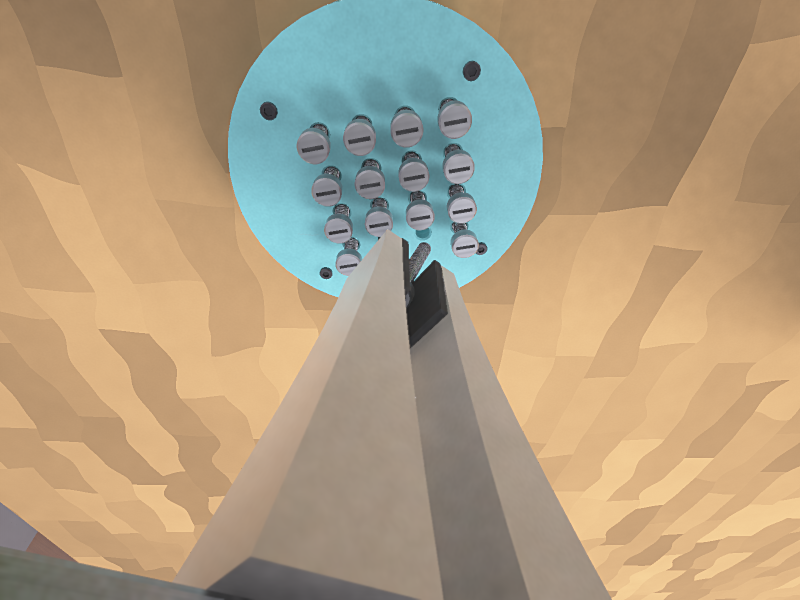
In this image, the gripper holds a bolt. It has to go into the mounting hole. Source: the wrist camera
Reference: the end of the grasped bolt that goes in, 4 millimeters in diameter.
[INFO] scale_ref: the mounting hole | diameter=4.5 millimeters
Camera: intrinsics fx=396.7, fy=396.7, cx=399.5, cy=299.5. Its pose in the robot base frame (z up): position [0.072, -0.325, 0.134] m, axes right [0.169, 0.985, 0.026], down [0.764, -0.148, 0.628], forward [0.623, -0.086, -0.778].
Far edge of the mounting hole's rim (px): (423, 239)
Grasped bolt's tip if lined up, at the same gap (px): (425, 248)
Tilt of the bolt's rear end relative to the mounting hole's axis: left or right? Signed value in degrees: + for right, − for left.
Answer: -15
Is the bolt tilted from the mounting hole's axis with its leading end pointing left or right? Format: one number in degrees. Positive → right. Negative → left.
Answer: 15
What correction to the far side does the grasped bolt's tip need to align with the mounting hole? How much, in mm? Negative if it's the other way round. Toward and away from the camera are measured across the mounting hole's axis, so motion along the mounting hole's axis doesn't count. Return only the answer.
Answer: 0.1
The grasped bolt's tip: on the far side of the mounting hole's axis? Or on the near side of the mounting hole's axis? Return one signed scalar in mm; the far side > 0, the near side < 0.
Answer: -0.1
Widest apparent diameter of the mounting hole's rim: 15 px
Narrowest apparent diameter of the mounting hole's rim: 13 px
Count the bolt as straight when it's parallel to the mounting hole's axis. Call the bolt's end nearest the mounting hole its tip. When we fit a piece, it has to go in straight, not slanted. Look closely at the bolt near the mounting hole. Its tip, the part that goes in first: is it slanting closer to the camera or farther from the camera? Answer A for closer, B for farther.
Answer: B
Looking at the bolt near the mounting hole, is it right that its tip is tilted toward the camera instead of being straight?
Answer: No
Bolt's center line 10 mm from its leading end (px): (416, 260)
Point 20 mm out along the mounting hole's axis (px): (428, 270)
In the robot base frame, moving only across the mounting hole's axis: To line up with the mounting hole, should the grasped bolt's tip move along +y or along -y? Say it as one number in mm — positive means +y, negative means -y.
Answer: 0.1
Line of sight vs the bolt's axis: 23°
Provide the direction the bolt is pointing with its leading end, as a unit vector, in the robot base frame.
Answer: [0.24, 0.25, -0.94]
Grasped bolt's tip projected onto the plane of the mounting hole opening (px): (422, 232)
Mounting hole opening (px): (422, 232)
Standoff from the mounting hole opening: 9.2 mm
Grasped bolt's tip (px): (424, 248)
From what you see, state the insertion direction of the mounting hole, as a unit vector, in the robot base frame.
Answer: [0.00, 0.00, -1.00]
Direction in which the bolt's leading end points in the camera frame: [0.26, -0.45, 0.86]
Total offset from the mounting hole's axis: 0.1 mm
